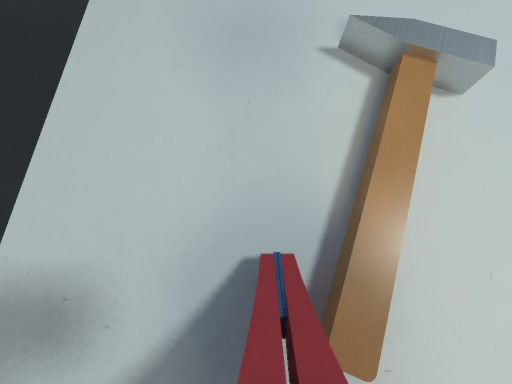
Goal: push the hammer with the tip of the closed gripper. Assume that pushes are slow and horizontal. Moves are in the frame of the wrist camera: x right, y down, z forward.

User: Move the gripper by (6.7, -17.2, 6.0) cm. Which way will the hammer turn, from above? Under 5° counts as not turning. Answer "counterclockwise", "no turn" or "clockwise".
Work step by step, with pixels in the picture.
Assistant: The push goes from (276, 262) to (357, 12).
In the picture, it goes mostly up.
The center of mass is at (418, 66). Projected to the push's height, it's at (413, 72).
The push's line passes left of the center of mass.
Pushing up, left of the center of mass, turns it clockwise.
Answer: clockwise

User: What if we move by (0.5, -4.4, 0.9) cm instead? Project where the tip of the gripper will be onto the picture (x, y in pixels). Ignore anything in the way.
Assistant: (283, 175)

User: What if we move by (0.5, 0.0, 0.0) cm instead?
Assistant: (286, 262)

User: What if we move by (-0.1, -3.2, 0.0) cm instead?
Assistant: (273, 198)
